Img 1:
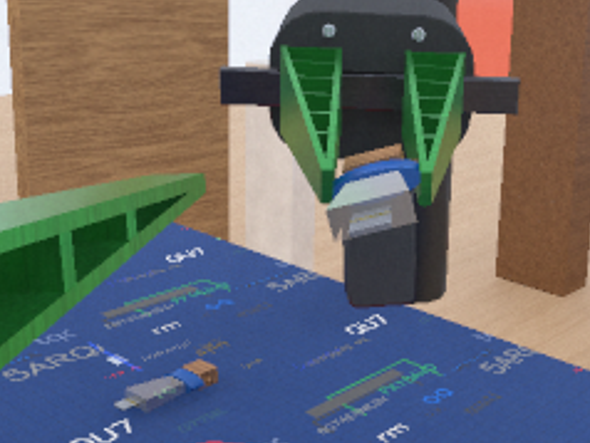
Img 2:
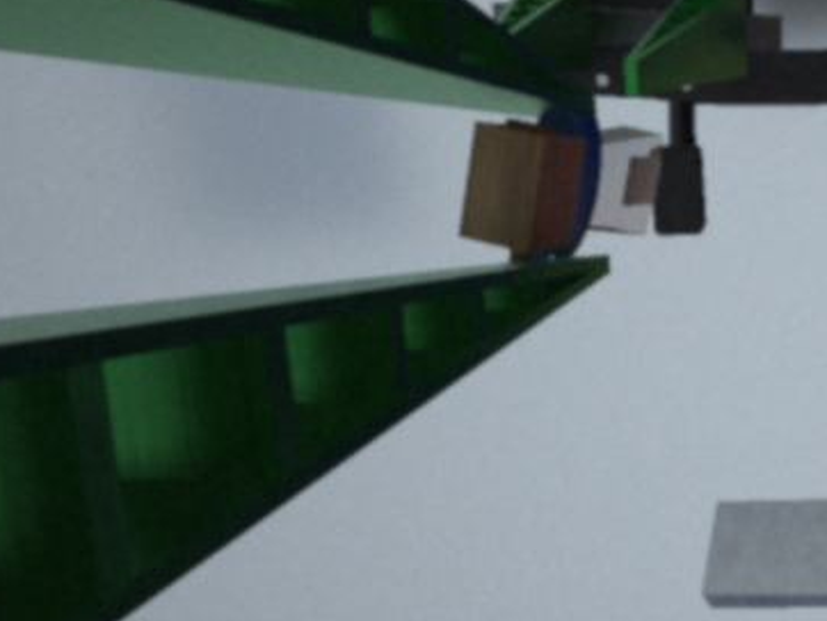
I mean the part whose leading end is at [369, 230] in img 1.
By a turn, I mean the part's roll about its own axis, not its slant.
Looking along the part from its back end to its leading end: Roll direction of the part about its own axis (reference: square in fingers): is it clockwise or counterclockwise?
Clockwise
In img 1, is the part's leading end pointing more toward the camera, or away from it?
Toward
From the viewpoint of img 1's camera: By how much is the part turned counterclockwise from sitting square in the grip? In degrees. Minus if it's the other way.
16
